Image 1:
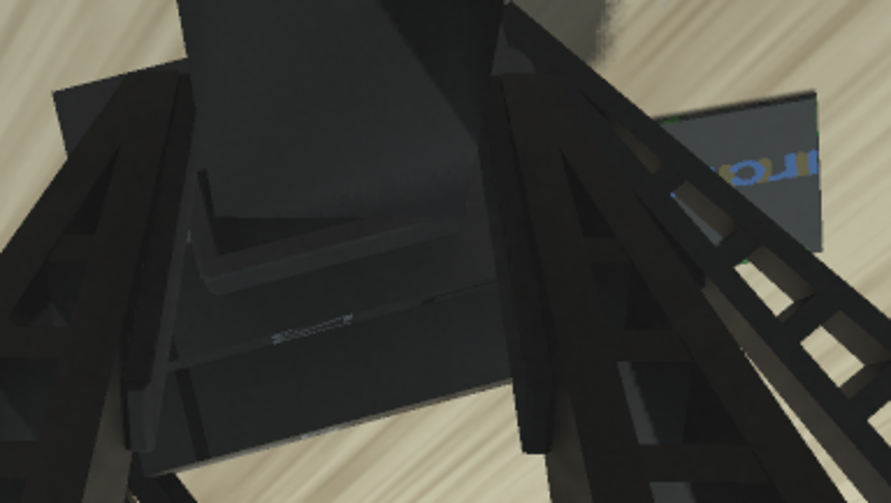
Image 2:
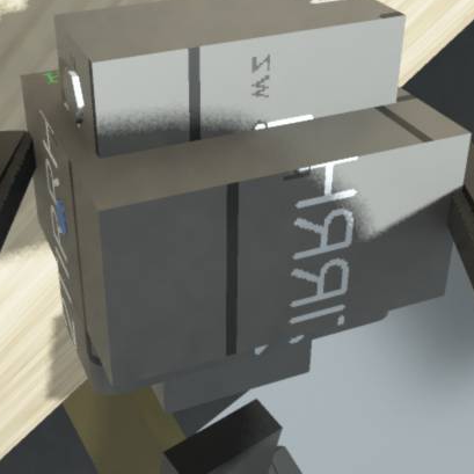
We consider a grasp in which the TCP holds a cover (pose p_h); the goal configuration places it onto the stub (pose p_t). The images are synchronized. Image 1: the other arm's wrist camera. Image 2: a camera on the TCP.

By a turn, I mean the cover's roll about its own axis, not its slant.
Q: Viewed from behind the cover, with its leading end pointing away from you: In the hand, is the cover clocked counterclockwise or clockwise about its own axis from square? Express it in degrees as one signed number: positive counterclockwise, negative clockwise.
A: +24
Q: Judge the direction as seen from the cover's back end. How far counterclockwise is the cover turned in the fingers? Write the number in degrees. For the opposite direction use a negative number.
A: +24
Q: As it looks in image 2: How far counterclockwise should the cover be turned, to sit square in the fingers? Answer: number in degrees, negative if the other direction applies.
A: -24
